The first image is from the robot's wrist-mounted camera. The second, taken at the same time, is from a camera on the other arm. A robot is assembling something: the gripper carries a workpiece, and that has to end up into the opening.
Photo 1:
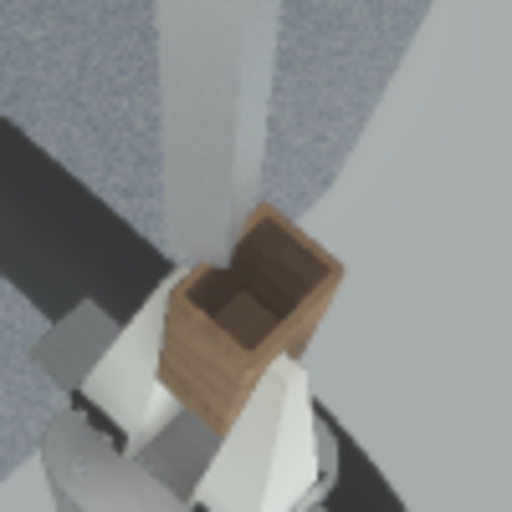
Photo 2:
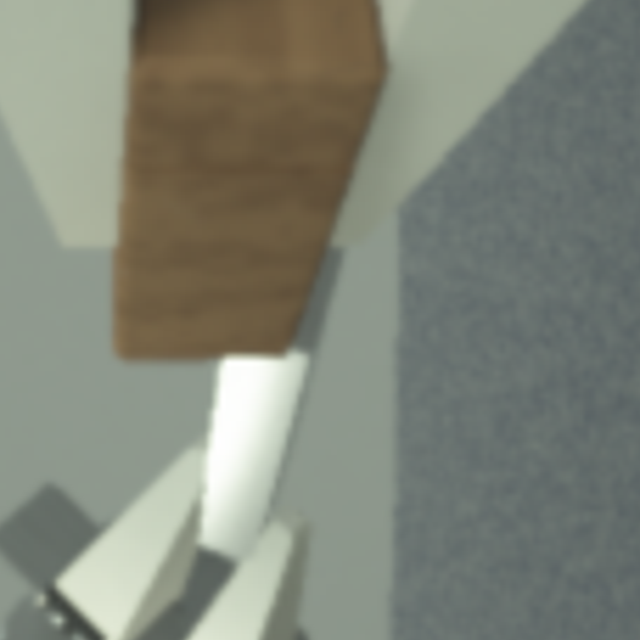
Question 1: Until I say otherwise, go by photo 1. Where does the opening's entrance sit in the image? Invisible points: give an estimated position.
[258, 282]

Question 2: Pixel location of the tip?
[213, 219]

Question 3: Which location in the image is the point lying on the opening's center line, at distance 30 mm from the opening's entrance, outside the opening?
[284, 207]

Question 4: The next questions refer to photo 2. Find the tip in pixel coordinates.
[288, 288]

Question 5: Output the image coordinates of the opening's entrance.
[198, 259]

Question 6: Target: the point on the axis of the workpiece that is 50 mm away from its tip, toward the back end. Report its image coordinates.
[254, 448]

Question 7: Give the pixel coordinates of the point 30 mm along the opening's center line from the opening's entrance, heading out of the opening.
[179, 367]

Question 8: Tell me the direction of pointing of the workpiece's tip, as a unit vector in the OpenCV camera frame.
[-0.04, -0.52, -0.85]

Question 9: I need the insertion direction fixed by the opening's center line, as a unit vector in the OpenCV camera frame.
[0.00, -0.49, -0.87]

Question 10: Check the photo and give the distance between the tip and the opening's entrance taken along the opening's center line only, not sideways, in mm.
7.6 mm

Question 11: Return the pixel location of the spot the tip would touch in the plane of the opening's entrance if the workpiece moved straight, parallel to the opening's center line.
[298, 257]

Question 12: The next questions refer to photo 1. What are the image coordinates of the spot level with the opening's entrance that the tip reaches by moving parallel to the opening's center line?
[209, 237]

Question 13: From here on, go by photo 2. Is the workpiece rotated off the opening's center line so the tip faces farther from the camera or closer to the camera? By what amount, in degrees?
Farther, 2°

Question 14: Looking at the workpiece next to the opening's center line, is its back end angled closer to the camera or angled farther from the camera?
Closer

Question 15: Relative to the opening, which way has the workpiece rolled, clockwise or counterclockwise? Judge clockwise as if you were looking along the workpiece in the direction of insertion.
Counterclockwise

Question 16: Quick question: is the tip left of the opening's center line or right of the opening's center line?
Right

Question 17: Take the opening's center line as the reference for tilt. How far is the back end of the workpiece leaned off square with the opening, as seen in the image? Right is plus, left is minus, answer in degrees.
3°

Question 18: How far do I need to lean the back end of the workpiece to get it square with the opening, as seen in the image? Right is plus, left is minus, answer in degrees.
-3°

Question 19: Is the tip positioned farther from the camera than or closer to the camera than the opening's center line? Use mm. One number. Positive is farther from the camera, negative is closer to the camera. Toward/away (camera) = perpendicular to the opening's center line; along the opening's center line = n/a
3.1

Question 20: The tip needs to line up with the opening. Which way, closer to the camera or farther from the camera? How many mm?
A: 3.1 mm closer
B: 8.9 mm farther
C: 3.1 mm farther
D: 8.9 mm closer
A

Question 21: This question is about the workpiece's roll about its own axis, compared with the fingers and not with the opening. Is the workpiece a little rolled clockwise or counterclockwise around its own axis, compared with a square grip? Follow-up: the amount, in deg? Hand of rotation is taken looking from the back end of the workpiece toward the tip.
Clockwise, 24°
